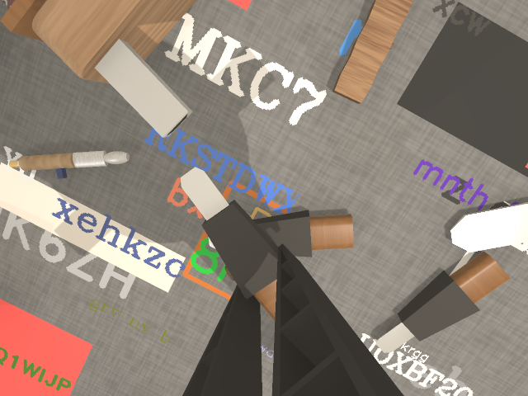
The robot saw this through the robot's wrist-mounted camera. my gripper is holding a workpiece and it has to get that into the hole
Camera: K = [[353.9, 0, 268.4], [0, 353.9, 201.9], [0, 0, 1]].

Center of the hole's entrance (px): [178, 124]
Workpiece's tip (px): [188, 172]
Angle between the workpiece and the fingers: 91 degrees
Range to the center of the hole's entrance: 14.3 cm
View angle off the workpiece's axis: 88 degrees
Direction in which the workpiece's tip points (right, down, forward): [-0.58, -0.80, -0.16]
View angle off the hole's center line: 79 degrees
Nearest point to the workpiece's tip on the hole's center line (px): [206, 154]
